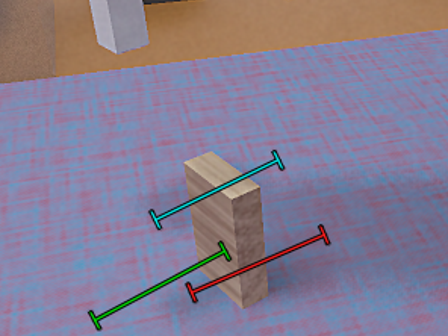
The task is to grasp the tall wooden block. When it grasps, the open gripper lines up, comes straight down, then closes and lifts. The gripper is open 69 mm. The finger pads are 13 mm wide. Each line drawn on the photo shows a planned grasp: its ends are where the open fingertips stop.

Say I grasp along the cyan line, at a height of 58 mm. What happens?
It's held firmly, and lifts cleanly.
